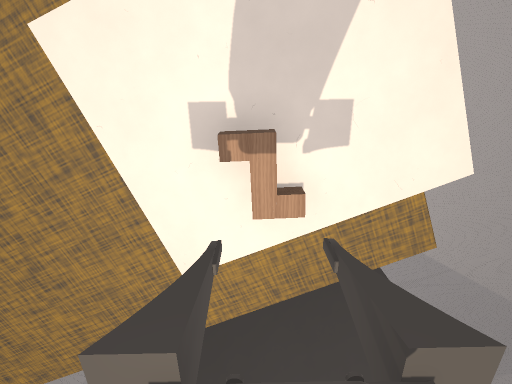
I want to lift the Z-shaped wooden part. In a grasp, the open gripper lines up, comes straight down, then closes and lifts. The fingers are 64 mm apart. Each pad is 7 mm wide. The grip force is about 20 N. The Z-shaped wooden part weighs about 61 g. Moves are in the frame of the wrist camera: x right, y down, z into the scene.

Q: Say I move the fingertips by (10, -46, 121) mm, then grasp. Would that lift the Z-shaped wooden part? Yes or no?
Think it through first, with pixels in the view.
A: Open fingertips: (245, 180) and (303, 179)
Their height above the table: 9 mm
Way in: clear.
The fingers overlap it by 15 mm from their tips.
Width at the pads: 26 mm
Once gripped, the pads press on it head-on.
Weight: about 61 g
Center of mass: (263, 175), 7 mm horizontally from the middle of where it's gripped
The pads can hold that.
Answer: Yes

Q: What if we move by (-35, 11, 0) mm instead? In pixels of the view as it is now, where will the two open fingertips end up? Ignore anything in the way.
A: (166, 261) and (267, 259)

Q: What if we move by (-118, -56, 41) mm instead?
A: (78, 163) and (160, 161)

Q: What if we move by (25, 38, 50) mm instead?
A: (260, 278) and (338, 276)

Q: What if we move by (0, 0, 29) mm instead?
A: (226, 237) and (313, 235)
